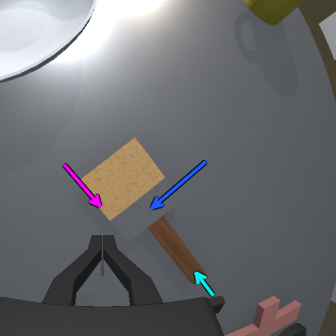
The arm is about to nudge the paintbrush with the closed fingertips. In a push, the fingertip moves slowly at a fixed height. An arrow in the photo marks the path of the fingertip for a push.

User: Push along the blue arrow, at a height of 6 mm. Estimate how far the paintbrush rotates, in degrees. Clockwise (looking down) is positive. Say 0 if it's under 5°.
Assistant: 0
